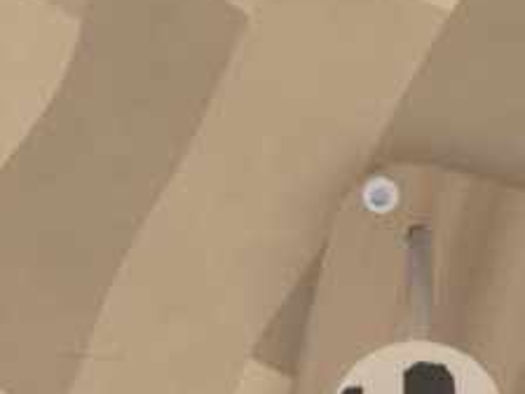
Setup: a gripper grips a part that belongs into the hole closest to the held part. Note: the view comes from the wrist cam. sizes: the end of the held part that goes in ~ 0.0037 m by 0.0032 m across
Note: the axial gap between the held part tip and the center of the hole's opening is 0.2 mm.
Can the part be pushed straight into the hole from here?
Yes. It's lined up and straight, so slide it straight in.
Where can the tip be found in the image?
[420, 237]
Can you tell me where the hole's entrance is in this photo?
[419, 237]
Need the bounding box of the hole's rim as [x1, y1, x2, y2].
[406, 224, 432, 249]
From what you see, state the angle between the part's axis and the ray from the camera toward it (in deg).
20
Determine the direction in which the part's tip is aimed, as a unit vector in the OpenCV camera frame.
[0.00, -0.50, 0.87]
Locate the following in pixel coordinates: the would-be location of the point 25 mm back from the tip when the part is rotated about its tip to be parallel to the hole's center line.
[418, 303]
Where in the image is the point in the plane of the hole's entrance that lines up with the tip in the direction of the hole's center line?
[420, 237]
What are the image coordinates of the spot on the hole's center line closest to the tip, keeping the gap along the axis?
[419, 237]
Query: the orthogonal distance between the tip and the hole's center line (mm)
0.1
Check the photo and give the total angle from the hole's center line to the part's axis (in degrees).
0
